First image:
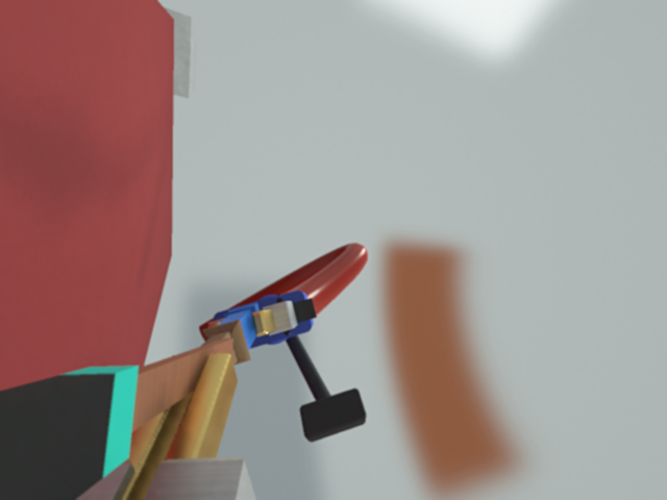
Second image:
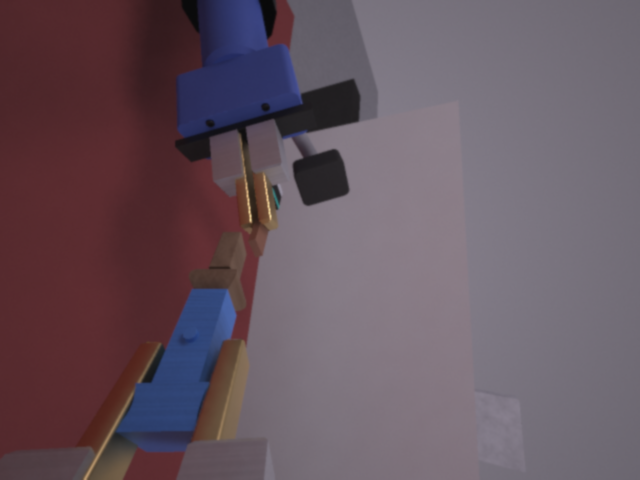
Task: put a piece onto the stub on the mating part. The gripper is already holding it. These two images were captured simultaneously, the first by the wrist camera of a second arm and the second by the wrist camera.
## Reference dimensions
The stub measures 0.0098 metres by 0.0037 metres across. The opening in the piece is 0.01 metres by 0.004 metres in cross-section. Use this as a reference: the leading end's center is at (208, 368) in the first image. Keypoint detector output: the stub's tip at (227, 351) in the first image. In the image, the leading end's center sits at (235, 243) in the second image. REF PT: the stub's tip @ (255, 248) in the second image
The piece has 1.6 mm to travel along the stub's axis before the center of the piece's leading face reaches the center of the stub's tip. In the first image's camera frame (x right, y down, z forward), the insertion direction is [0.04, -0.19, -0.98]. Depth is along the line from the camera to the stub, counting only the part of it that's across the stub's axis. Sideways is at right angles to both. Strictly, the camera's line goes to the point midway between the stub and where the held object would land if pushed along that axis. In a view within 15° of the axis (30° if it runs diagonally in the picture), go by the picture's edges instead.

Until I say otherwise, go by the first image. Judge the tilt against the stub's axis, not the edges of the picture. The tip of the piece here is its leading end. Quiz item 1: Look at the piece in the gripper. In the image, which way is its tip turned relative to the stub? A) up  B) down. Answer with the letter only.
B

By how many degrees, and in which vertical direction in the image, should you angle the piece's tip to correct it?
11° up

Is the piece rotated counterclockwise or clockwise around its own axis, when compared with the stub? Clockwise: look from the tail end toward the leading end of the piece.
Clockwise

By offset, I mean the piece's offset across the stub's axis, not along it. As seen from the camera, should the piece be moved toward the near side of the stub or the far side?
near

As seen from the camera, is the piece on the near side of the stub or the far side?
far

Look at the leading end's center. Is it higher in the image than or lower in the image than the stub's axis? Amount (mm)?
Lower, 2.0 mm
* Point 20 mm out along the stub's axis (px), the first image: (242, 344)
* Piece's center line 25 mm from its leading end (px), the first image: (225, 346)
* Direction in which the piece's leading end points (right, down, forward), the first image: [0.12, -0.01, -0.99]
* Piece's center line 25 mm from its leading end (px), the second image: (221, 285)
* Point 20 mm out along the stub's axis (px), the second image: (247, 273)
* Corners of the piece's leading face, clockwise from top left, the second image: (222, 231), (241, 231), (246, 254), (229, 254)
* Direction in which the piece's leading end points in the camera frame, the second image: [-0.02, -0.66, 0.76]
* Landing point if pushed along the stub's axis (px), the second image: (235, 241)
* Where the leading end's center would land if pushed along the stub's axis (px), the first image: (206, 369)

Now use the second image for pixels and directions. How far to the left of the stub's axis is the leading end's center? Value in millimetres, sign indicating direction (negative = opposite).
9.6

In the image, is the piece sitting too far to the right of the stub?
No
